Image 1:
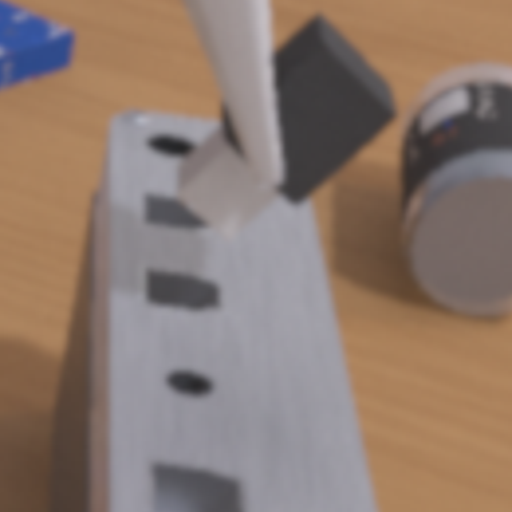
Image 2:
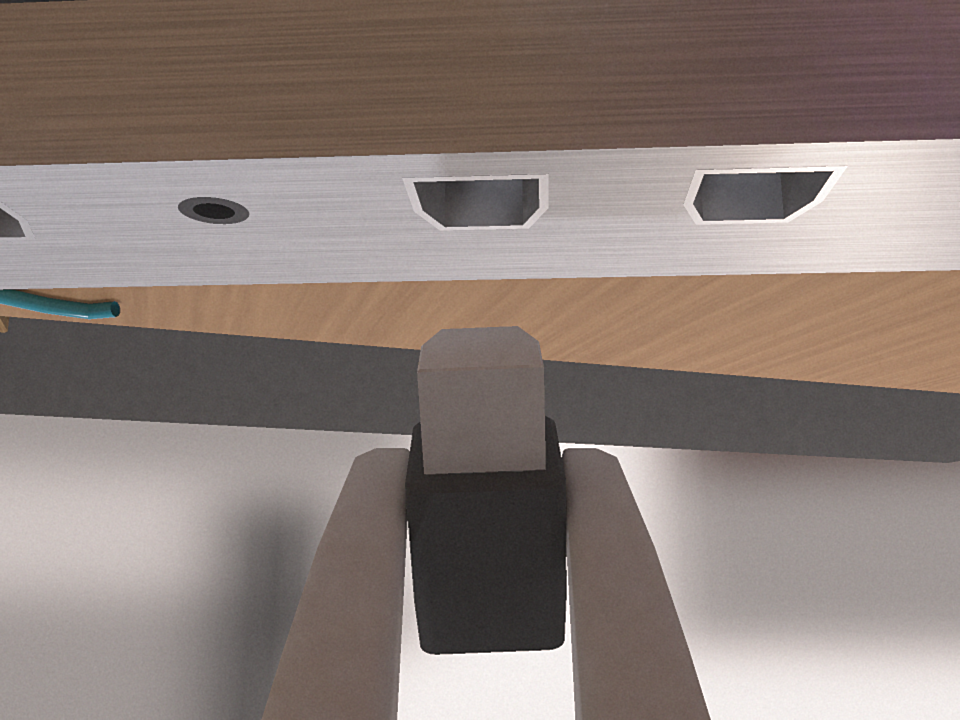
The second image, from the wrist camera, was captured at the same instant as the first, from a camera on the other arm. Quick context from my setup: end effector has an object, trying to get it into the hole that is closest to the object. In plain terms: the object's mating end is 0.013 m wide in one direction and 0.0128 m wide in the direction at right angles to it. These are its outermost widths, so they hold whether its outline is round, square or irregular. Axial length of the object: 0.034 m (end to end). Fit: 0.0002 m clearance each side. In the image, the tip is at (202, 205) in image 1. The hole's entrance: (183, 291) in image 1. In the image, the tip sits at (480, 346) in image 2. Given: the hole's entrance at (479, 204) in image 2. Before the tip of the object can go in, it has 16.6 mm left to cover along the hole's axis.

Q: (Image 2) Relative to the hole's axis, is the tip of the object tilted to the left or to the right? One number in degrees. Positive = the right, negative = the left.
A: -2

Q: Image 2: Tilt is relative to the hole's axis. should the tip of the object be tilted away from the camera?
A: yes
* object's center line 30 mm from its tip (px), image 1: (340, 79)
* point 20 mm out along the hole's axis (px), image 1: (206, 186)
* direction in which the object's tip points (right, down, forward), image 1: [-0.65, 0.57, 0.50]
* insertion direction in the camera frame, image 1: [-0.11, 0.78, 0.61]
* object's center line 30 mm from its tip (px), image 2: (490, 579)
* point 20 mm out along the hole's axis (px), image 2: (479, 376)
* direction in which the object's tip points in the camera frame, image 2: [-0.04, -0.93, -0.36]
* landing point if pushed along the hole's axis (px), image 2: (480, 204)
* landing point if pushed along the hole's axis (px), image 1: (183, 291)

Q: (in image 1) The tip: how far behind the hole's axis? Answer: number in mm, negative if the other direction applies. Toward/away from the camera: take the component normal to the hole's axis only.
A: 0.0
